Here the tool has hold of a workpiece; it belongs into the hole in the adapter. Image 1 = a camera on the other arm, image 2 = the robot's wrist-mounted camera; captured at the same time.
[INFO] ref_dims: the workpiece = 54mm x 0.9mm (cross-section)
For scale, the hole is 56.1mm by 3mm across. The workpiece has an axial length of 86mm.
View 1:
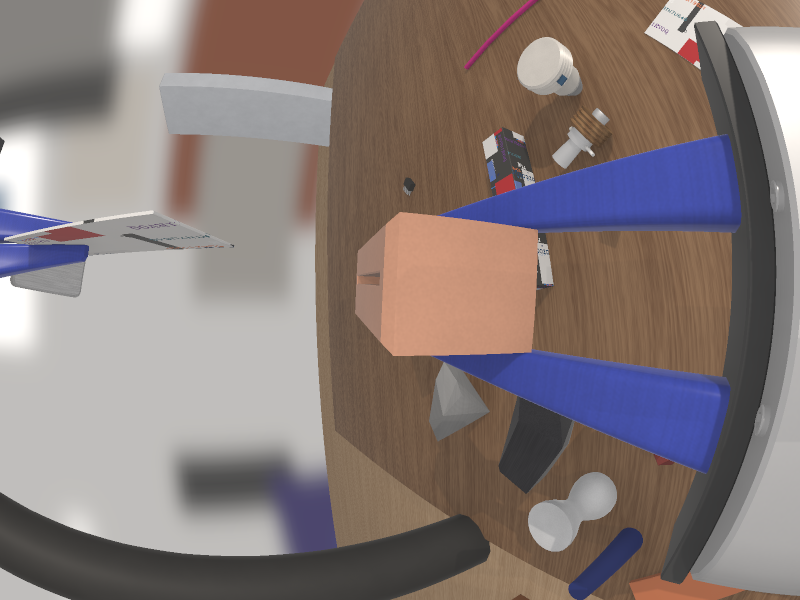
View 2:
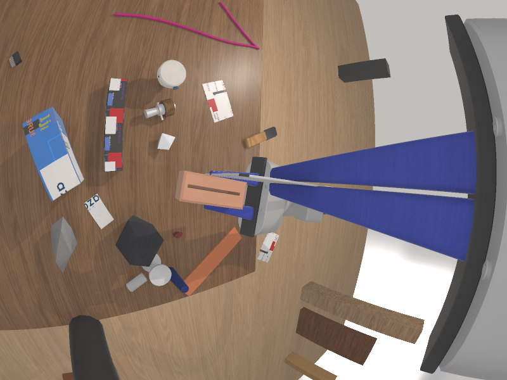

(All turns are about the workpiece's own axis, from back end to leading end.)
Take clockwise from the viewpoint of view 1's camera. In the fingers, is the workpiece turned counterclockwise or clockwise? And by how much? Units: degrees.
4 degrees counterclockwise
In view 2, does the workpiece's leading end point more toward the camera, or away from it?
away
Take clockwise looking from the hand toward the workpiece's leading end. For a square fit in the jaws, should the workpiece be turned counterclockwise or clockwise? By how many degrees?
4 degrees counterclockwise
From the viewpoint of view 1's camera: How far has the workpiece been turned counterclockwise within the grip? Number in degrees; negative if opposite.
+4
